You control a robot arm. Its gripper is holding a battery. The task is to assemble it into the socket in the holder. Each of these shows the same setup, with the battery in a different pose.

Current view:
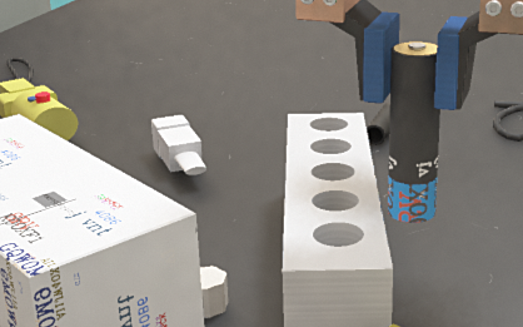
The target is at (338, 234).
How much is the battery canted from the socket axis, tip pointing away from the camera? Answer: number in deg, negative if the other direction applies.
0
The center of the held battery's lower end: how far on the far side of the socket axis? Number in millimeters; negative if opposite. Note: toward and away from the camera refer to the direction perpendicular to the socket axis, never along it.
+18
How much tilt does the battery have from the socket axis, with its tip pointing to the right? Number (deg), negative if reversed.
0
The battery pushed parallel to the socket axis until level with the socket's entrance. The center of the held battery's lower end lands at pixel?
(411, 212)

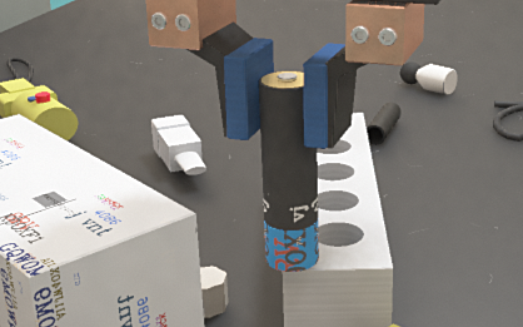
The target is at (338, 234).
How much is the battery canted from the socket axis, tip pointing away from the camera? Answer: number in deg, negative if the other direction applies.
0
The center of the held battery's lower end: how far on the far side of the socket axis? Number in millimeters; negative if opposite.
-20
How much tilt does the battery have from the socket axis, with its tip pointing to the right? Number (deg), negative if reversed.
0
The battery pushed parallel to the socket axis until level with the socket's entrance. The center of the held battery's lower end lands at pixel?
(292, 261)

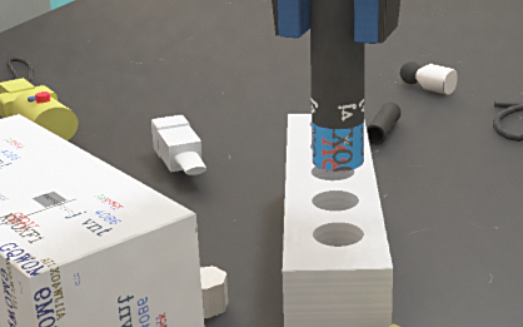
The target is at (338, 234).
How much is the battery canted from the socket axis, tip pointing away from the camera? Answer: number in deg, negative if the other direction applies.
0
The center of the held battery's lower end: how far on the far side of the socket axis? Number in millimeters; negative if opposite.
0
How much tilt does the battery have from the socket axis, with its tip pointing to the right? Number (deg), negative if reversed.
0
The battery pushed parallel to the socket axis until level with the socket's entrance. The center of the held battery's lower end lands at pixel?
(338, 234)

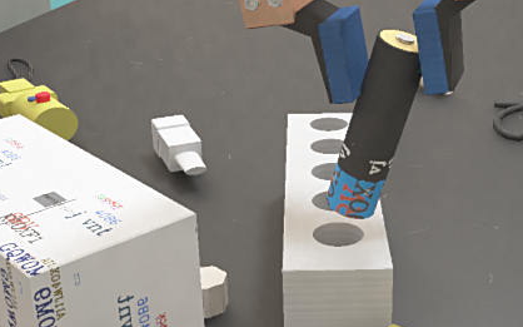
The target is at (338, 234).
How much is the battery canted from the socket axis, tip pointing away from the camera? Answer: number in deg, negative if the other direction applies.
+5
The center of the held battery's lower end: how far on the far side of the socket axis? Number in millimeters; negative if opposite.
-1
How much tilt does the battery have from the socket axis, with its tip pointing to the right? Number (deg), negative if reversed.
-16
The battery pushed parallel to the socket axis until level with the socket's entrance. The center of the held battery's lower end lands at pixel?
(349, 235)

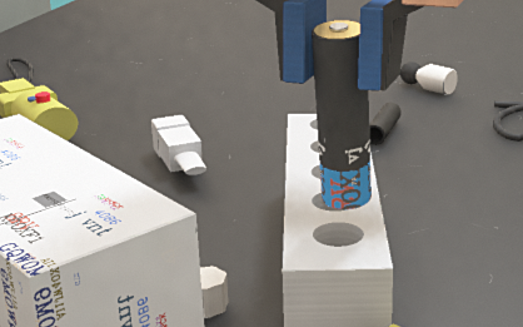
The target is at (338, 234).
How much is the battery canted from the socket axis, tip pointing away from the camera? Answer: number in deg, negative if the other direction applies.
+6
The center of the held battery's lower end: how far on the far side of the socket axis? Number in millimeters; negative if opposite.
+5
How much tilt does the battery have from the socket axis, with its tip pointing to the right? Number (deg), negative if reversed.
+2
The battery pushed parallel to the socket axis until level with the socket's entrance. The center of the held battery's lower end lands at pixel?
(346, 227)

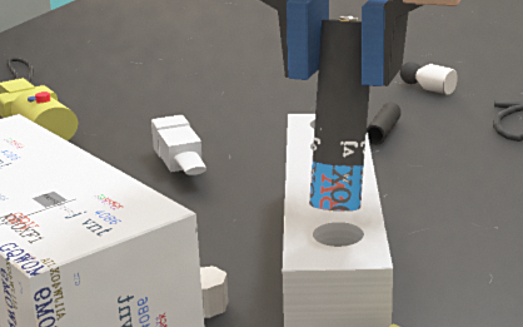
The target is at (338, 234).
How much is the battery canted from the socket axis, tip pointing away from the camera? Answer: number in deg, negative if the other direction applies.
-16
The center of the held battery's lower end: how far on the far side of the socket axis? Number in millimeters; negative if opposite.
-6
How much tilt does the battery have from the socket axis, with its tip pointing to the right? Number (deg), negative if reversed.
-4
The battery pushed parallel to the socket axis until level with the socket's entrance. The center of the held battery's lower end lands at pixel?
(335, 242)
